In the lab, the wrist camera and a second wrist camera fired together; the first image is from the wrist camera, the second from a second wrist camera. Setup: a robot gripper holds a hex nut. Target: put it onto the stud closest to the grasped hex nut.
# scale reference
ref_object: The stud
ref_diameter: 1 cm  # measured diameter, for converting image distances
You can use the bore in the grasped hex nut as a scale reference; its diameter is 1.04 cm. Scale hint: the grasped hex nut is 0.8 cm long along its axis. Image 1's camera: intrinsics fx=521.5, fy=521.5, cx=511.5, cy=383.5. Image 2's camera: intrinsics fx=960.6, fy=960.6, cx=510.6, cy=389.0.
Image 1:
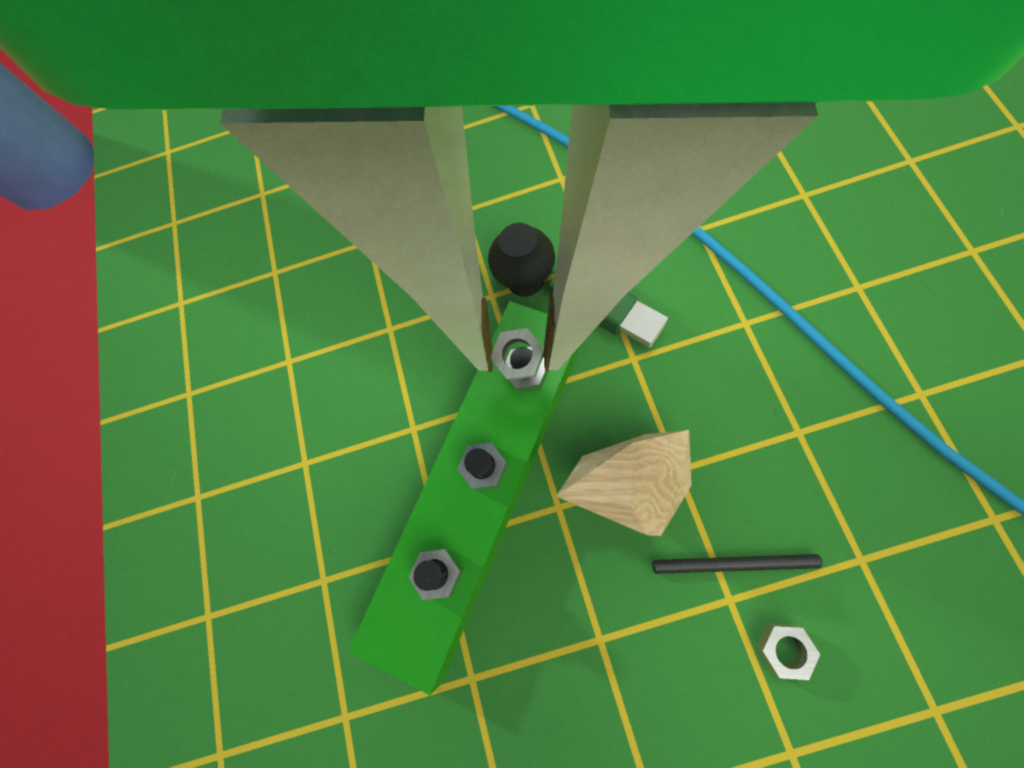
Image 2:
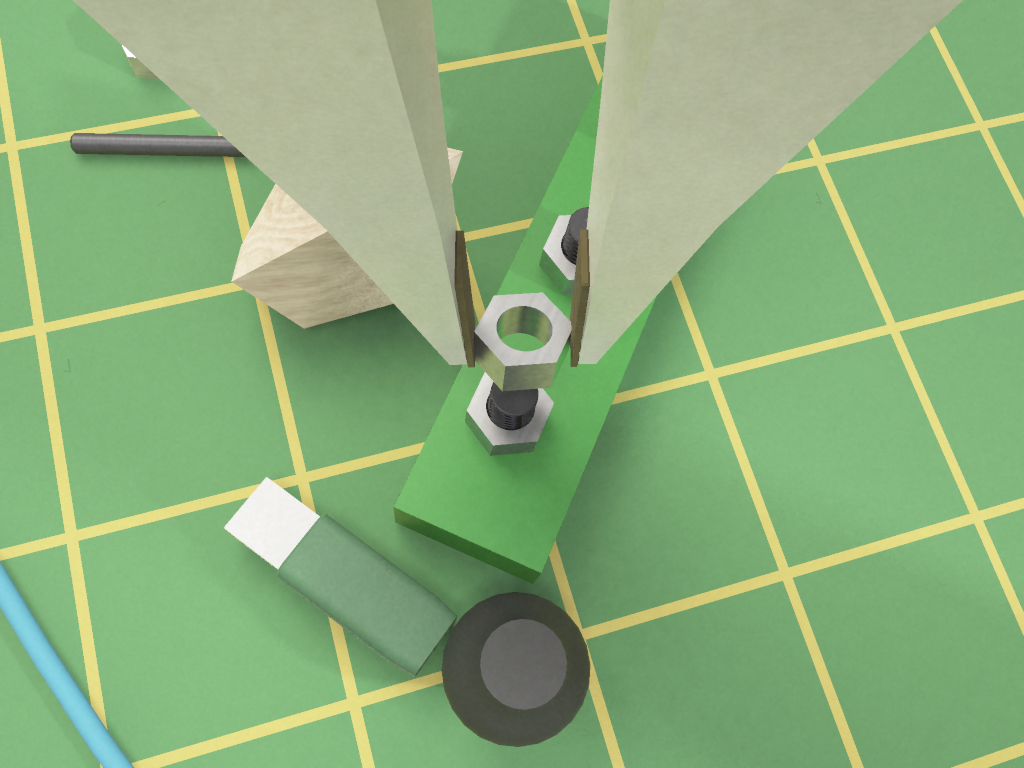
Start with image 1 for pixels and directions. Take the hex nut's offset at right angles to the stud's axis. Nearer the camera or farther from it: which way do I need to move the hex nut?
Farther from it.

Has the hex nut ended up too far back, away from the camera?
No

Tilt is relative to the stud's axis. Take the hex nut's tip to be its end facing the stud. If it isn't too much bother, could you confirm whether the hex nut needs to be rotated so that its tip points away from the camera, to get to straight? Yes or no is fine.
No

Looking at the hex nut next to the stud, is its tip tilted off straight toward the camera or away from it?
Its tip is tilted off away from the camera.

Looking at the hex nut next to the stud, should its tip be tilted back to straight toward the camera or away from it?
Its tip should be tilted back toward the camera.
